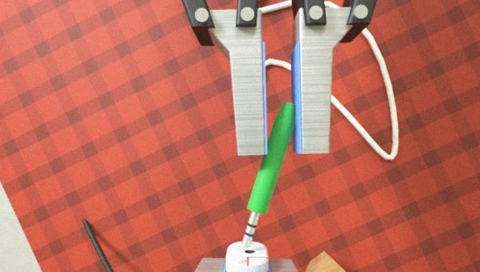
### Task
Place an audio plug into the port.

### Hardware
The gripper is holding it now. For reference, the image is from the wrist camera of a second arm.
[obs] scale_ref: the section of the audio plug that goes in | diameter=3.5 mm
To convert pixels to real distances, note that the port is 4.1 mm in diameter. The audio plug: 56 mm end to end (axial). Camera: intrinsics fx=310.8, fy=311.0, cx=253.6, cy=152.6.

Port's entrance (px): [249, 251]
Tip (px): [245, 245]
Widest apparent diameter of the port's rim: 11 px
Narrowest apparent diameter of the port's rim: 4 px
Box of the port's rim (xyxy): [244, 249, 255, 253]
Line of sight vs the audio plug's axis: 72 degrees
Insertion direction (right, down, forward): [-0.02, 1.00, 0.04]
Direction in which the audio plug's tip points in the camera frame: [-0.30, 0.95, 0.03]
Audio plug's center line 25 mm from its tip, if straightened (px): [246, 179]
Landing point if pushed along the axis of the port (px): [245, 251]
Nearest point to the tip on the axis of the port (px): [249, 245]

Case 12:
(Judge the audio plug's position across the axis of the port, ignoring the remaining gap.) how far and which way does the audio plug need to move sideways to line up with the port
2 mm right

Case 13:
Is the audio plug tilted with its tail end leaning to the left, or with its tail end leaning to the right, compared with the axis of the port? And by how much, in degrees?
16 degrees right

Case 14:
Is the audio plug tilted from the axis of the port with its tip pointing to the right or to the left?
Left

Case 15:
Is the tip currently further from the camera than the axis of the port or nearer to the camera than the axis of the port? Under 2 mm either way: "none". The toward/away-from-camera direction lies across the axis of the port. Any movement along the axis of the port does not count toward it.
none
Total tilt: 16 degrees
